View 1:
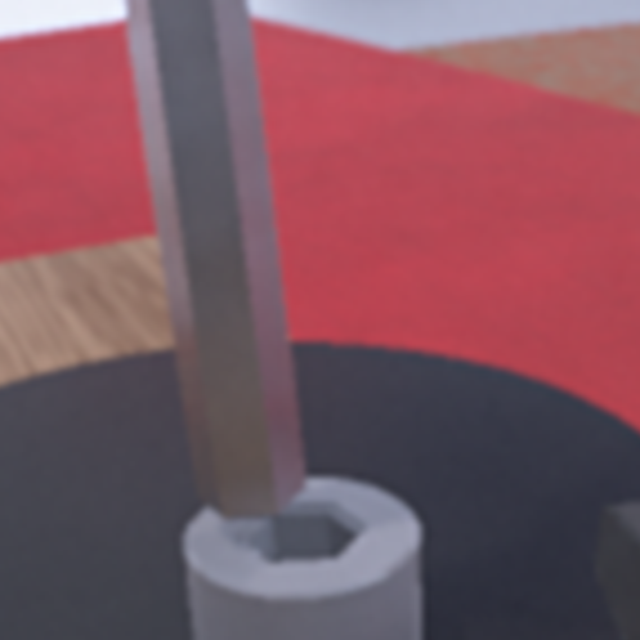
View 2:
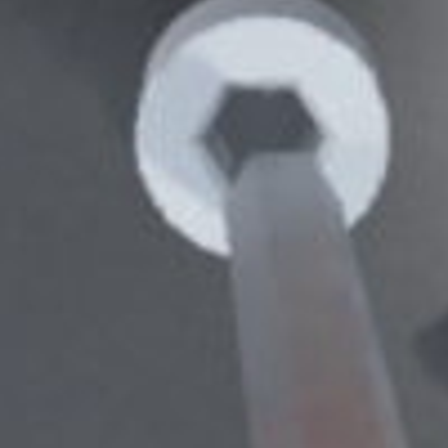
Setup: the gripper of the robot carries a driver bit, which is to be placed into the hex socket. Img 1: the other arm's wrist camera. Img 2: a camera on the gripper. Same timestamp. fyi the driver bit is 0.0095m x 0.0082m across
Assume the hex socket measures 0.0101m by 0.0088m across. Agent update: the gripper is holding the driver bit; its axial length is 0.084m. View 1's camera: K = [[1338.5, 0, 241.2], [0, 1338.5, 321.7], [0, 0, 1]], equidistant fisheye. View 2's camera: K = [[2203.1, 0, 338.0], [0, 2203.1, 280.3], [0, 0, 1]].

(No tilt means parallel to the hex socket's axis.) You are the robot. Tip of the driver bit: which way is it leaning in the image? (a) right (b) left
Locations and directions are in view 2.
b
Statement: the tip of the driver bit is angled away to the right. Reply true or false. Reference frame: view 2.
false
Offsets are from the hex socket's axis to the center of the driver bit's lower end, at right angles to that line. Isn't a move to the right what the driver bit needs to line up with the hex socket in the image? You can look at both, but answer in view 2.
No
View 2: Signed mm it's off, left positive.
-1.1 mm
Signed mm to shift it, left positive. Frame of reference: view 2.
1.1 mm
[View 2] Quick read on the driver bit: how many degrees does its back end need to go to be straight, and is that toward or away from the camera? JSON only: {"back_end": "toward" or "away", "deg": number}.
{"back_end": "toward", "deg": 2}
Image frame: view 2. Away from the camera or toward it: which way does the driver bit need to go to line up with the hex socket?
toward
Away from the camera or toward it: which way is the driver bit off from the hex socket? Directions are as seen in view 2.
away
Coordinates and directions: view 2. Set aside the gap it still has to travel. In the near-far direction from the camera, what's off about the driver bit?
It's too far from the camera.
